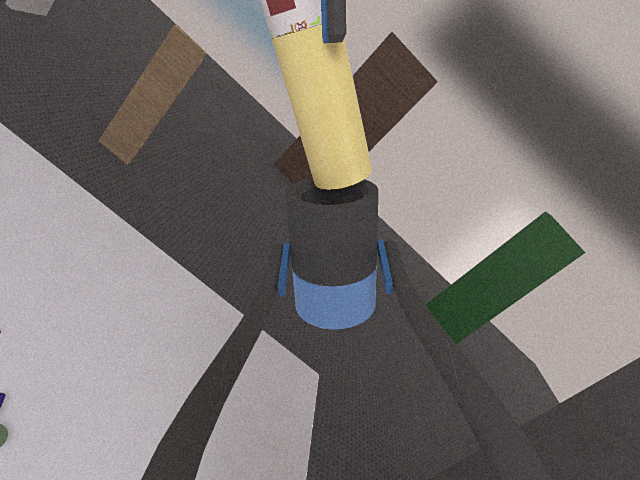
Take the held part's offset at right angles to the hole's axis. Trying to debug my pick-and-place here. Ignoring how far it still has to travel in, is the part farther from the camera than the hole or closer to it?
Farther
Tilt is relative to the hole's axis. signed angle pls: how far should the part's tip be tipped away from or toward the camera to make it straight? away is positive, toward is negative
-3.1°
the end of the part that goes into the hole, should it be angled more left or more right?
left
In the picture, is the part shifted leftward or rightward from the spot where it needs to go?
It's shifted rightward.
